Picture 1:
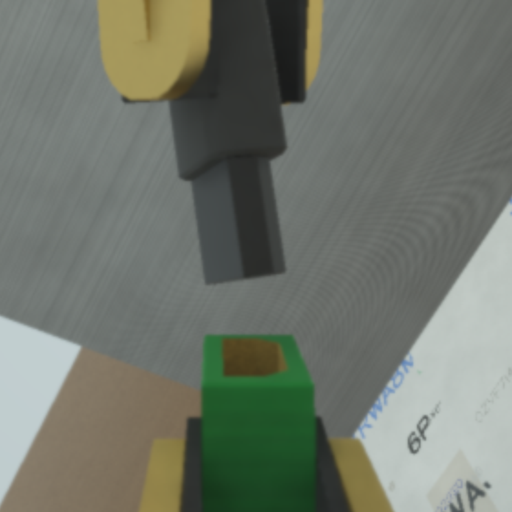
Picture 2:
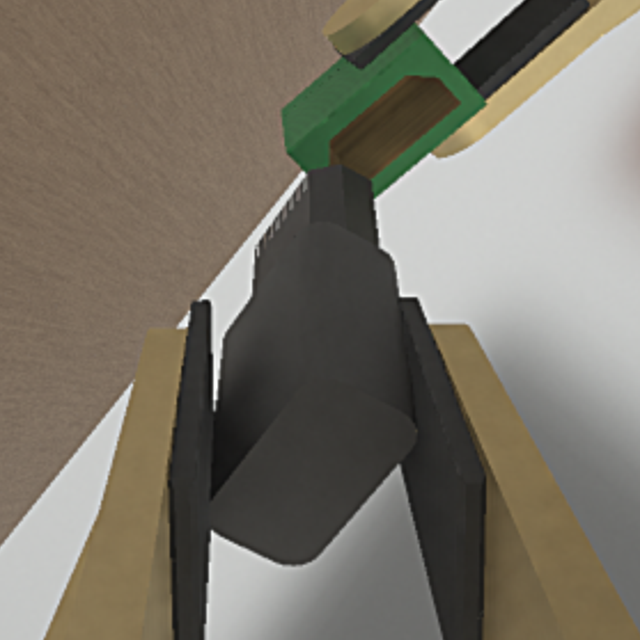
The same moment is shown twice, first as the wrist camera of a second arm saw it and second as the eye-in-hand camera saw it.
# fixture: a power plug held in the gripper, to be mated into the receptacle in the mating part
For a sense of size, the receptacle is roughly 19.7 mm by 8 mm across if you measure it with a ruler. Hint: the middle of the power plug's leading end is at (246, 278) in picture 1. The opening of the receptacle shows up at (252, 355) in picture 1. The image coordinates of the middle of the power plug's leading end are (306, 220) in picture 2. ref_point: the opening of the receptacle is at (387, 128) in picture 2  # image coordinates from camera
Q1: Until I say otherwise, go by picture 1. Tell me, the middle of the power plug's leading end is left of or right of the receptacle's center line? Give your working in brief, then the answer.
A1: Leading end at (246, 278), receptacle at (252, 355)
Gap along the axis ≈ 7.7 mm
Pushed straight in, it lands at (247, 329)
Its miss has a component of 5.5 px left
Scale that way ≈ 7.06 px/mm
Offset = 5.5 / 7.06 = 0.8 mm
Answer: left
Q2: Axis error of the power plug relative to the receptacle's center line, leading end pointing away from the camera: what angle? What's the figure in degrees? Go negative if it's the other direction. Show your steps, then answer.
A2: If it were straight, the power plug would be seen about 81° from end-on
It's seen about 91° from end-on
Its rear end leans 91 - 81 = 10° away from the camera, so its leading end points toward the camera
Answer: -10
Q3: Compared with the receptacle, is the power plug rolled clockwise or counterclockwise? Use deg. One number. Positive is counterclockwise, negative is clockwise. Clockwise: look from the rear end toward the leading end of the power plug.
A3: 18
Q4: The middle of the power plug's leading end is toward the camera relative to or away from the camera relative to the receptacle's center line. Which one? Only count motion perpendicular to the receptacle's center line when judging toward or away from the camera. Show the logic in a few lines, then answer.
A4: Picture 1: leading end at (246, 278), receptacle at (252, 355)
Picture 2: leading end at (306, 220), receptacle at (387, 128)
Let g be the gap along the axis, d the offset away from picture 1's camera, and s the offset to the right in picture 1
s ≈ -0.8 mm
In picture 1 it looks 11.3 mm out along the axis: 0.97 g + 0.25 d = 11.3
In picture 2 it looks -14.7 mm across the axis (right is positive): -0.98 d - 0.21 s = -14.7
Solving: g = 7.7 mm, d = 15.2 mm
Answer: away
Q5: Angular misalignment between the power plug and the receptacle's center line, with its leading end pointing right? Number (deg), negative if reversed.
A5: 8
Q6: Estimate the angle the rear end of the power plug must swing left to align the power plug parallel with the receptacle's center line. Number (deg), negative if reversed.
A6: -8
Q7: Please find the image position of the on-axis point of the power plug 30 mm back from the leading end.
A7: (219, 86)
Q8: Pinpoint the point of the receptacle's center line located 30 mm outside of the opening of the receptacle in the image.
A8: (251, 128)
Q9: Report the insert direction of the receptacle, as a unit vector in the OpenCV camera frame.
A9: [0.01, 1.00, 0.07]
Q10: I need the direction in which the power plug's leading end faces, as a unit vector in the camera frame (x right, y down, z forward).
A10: [0.14, 0.98, -0.12]
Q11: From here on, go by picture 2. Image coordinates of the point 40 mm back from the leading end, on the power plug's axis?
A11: (308, 457)
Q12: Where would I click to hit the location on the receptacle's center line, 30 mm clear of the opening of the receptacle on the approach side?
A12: (424, 203)
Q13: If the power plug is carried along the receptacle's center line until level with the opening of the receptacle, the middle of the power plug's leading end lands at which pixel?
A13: (303, 200)
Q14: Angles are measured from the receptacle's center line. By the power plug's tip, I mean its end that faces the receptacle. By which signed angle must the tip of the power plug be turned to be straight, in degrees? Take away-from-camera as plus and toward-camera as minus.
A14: +11°
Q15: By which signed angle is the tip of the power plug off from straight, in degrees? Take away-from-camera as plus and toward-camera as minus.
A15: -11°
